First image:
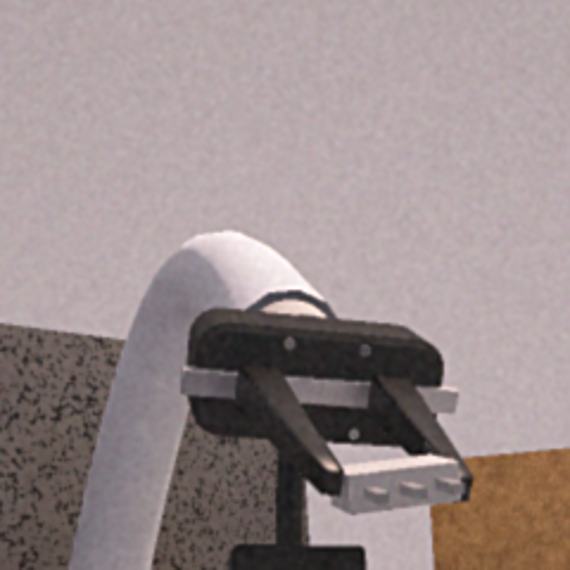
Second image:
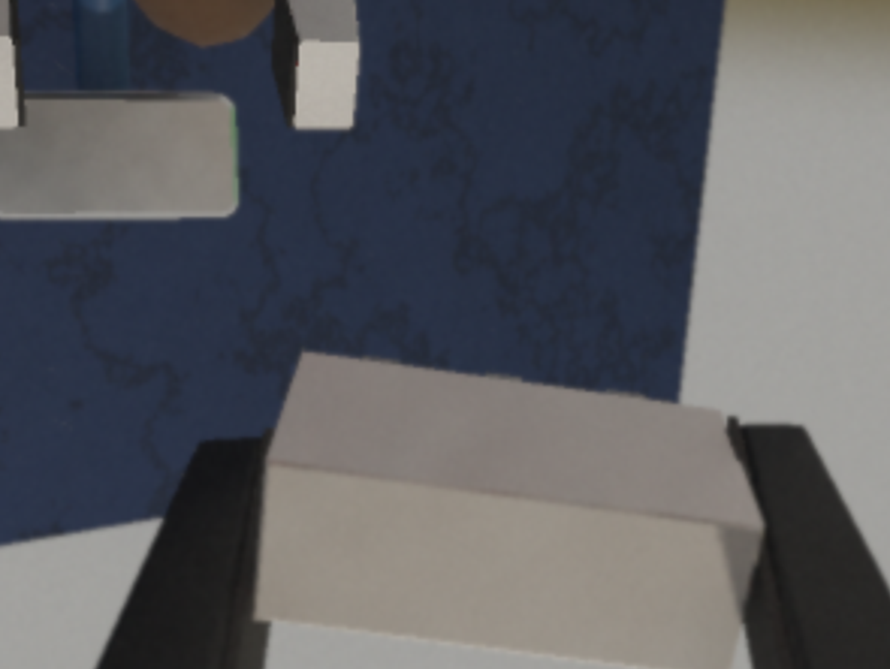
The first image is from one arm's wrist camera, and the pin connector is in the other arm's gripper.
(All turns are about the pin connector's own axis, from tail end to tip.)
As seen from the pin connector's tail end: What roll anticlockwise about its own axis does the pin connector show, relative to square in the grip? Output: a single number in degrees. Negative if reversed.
-10

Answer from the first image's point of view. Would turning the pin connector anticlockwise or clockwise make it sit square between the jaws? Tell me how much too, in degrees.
clockwise, 10°

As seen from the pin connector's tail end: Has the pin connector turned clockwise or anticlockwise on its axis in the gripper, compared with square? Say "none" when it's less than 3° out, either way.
clockwise
